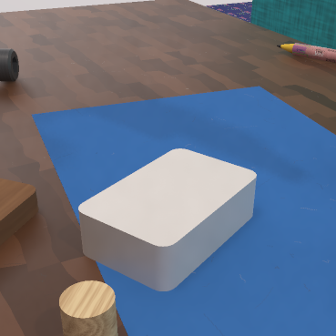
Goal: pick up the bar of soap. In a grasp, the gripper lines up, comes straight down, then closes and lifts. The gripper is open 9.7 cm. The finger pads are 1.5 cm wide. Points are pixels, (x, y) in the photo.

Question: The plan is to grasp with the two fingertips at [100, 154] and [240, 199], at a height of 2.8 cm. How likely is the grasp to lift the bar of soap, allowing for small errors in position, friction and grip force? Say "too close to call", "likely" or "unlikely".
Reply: too close to call
